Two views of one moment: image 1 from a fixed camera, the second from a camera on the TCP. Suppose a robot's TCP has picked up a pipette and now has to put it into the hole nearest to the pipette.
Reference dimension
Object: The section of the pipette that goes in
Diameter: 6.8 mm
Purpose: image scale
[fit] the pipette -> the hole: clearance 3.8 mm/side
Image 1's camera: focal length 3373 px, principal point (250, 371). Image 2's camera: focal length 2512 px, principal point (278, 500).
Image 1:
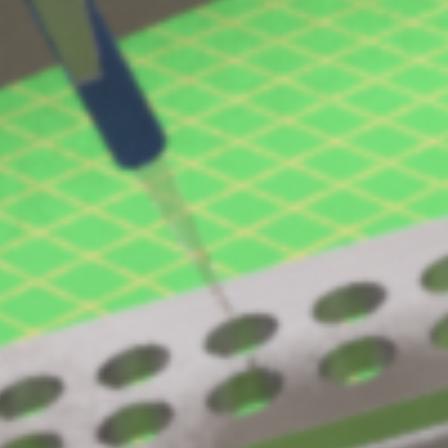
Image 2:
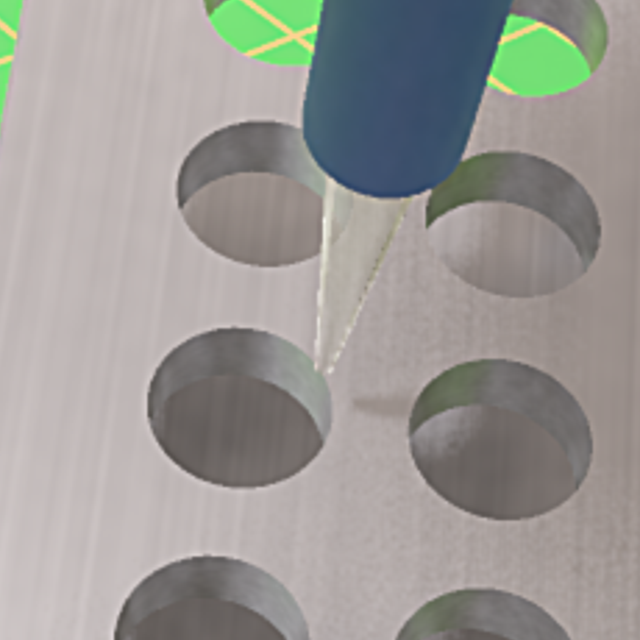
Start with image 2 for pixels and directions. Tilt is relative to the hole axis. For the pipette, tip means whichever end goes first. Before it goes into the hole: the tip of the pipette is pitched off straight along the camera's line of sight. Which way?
Away from the lens
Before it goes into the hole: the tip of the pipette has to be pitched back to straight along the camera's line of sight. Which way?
Toward the lens
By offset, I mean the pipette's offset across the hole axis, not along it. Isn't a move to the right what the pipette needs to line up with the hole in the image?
No
